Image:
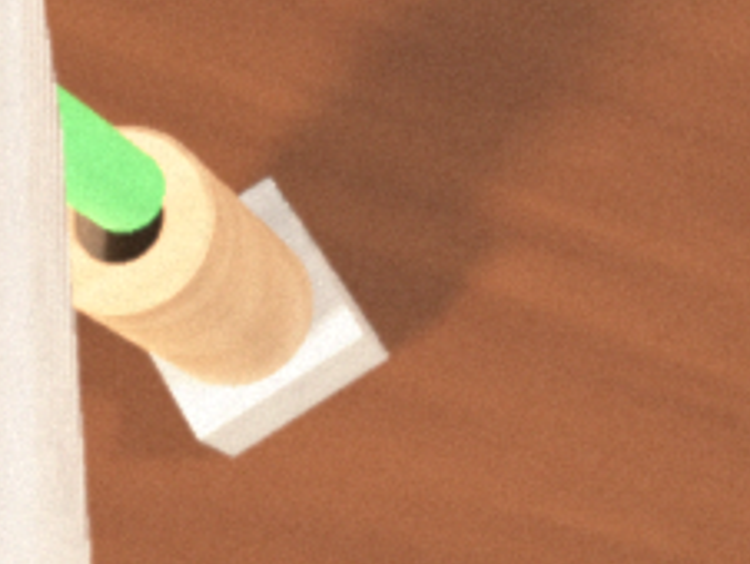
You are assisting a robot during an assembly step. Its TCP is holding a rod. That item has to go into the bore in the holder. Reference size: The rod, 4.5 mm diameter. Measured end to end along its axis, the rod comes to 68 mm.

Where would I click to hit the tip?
(125, 190)
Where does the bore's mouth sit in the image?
(118, 218)
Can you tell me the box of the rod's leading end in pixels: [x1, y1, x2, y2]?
[85, 149, 166, 231]
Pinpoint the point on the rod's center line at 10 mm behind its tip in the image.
(81, 159)
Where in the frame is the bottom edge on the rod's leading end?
(123, 231)
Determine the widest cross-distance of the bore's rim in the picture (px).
93
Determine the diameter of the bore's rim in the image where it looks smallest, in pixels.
86
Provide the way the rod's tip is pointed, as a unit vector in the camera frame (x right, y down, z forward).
[0.03, 0.33, 0.94]
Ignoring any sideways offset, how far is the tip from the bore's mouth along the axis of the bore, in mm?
Unclear from nearly end-on: probably 5 to 25 mm. A side view would help.
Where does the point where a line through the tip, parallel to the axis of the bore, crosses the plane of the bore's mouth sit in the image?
(160, 218)
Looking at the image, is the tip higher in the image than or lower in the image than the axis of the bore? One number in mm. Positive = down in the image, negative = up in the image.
0
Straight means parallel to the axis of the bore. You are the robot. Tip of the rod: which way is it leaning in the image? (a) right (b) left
a
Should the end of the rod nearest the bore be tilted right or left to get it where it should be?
left
